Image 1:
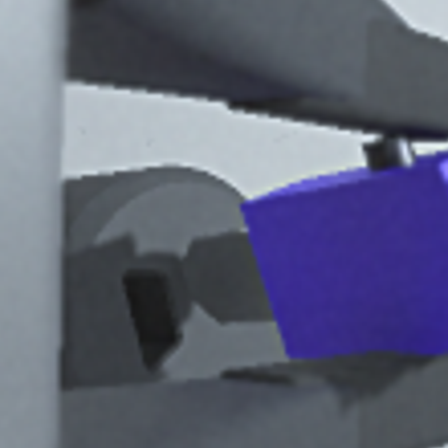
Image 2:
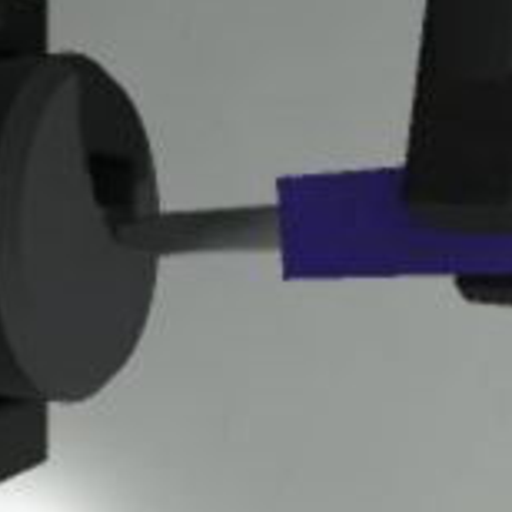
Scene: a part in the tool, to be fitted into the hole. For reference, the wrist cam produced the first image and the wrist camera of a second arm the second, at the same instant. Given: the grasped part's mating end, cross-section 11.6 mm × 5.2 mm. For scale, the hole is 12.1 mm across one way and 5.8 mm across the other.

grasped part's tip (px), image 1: (193, 279)
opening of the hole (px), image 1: (154, 315)
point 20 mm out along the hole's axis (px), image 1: (269, 316)
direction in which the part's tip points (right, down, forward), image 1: [-0.74, 0.10, 0.67]
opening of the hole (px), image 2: (112, 179)
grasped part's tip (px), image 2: (124, 236)
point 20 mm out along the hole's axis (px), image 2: (282, 174)
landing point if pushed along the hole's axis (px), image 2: (121, 236)
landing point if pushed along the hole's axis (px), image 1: (191, 279)
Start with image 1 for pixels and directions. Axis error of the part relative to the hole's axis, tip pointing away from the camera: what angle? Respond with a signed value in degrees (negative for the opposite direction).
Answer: 5
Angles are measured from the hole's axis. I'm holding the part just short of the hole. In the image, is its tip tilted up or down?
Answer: Down
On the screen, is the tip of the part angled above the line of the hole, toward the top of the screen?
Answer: No
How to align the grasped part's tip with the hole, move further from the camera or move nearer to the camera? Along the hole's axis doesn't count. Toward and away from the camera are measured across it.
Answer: nearer
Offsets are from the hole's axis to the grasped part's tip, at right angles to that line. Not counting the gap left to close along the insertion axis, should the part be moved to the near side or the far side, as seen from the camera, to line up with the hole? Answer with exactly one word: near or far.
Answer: near
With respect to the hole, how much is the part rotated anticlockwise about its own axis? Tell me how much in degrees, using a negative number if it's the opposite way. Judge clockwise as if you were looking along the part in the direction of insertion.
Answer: 2
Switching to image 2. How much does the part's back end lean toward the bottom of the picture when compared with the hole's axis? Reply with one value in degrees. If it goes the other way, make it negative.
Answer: -3
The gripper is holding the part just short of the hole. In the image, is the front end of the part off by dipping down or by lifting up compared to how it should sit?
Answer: down
